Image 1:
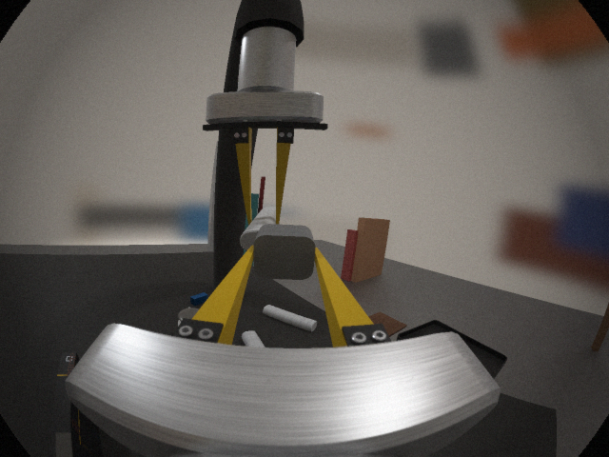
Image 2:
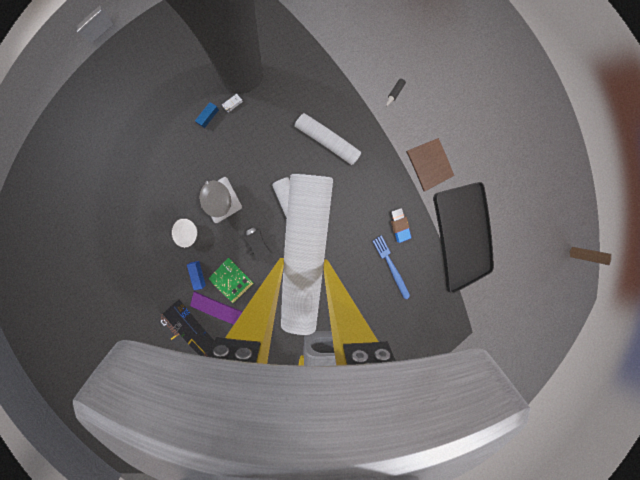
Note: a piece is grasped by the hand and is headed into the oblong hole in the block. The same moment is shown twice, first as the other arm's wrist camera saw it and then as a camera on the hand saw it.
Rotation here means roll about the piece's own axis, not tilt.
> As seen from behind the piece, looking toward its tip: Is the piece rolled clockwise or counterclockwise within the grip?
Clockwise

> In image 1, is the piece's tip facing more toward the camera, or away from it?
Toward
